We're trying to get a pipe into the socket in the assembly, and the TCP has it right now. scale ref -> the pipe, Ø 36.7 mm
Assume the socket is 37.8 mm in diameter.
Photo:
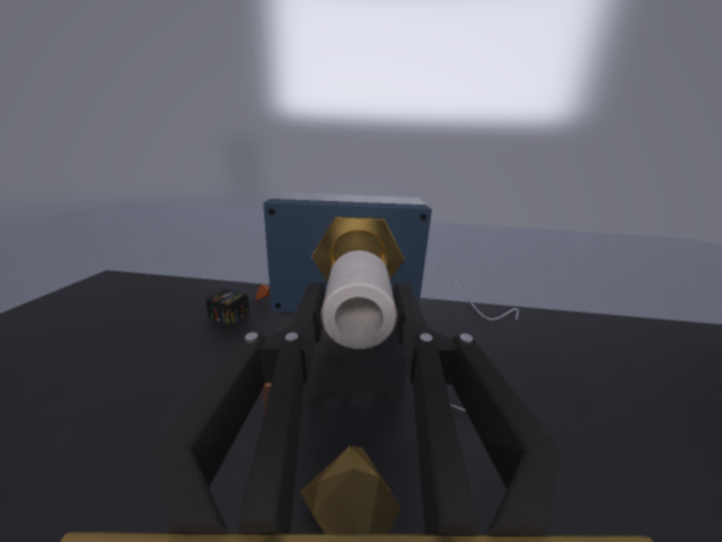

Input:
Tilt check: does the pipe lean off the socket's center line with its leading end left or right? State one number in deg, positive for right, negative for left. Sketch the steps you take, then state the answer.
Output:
Leading end at [359, 278]
30 mm back along its center line: [359, 300]
If it were straight, that would be at [360, 300]
The difference has a component of 1.5 px left
At about 1.86 px/mm, that's 1.5 / 1.86 = 0.8 mm
Its back end leans asin(0.8 / 30) = 2° that way, so its leading end points right
Answer: 2
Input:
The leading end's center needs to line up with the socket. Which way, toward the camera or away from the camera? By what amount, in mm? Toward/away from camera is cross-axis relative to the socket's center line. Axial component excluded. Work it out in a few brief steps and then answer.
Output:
Leading end at [359, 278], socket at [358, 258]
Gap along the axis ≈ 26.5 mm
Pushed straight in, it lands at [358, 263]
Its miss has a component of 4.7 px away from the camera
Scale that way ≈ 1.32 px/mm
Offset = 4.7 / 1.32 = 3.6 mm
Answer: 3.6 mm toward
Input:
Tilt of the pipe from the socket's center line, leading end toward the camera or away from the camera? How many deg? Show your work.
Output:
Leading end at [359, 278]
30 mm back along its center line: [359, 300]
If it were straight, that would be at [360, 300]
The difference has a component of 0.2 px toward the camera
At about 1.65 px/mm, that's 0.2 / 1.65 = 0.1 mm
Its back end leans asin(0.1 / 30) = 0° that way
Answer: 0°
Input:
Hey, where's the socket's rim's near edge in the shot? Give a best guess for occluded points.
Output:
[356, 232]
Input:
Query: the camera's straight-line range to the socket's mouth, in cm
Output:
21.0 cm
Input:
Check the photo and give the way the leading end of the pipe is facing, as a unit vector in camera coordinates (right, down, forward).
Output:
[0.00, -0.37, 0.93]
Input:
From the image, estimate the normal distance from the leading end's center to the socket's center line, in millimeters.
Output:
3.6
